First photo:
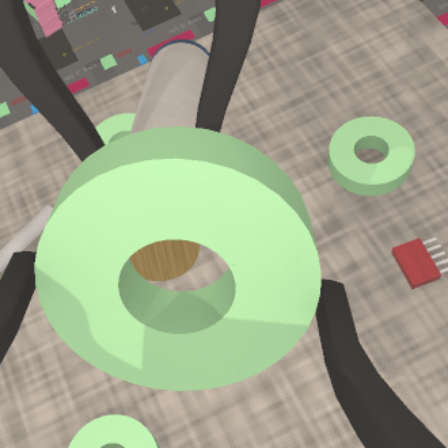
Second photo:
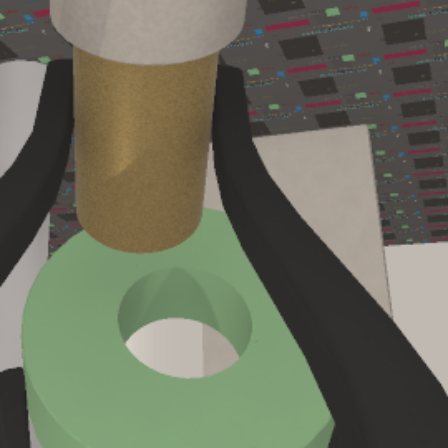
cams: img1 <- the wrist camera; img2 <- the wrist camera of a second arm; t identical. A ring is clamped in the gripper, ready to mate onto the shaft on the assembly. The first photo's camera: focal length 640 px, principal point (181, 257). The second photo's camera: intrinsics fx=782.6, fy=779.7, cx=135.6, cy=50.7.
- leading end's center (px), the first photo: (180, 248)
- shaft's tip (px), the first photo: (156, 245)
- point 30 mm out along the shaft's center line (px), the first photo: (143, 330)
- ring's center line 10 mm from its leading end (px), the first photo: (177, 277)
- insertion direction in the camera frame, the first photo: [0.05, -0.56, 0.83]
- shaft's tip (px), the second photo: (139, 205)
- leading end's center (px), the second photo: (184, 318)
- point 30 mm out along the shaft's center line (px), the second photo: (134, 326)
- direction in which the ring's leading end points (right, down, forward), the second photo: [0.03, -0.84, -0.54]
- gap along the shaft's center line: 0.016 m
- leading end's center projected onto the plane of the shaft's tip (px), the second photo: (191, 248)
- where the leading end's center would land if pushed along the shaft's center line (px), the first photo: (184, 209)
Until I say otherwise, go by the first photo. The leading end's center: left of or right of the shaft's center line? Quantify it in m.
right, 0.005 m
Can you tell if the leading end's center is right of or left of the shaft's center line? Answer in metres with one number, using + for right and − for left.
0.005
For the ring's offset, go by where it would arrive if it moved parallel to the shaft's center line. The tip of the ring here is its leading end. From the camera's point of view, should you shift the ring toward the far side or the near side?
The far side
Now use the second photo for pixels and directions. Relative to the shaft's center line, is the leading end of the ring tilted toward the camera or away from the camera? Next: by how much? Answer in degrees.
0°
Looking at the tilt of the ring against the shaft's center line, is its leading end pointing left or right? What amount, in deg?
0°
